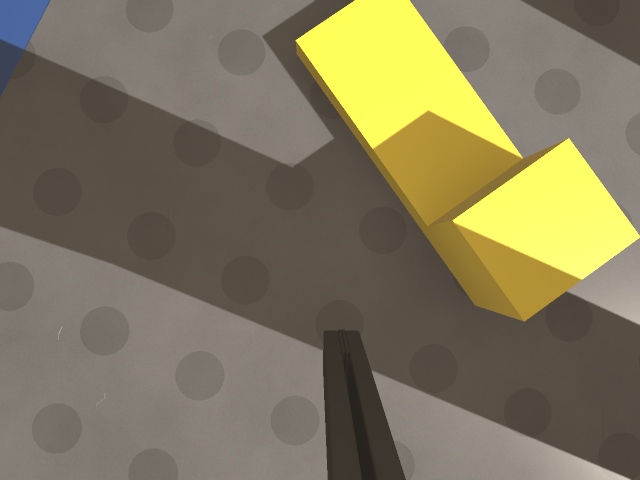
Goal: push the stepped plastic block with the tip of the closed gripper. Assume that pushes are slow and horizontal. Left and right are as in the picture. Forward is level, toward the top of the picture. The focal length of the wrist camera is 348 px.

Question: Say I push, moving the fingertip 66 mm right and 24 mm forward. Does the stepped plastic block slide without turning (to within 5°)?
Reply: No.

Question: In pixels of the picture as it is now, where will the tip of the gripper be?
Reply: (522, 279)

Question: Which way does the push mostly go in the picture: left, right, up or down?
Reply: right

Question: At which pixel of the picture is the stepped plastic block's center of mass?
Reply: (470, 179)
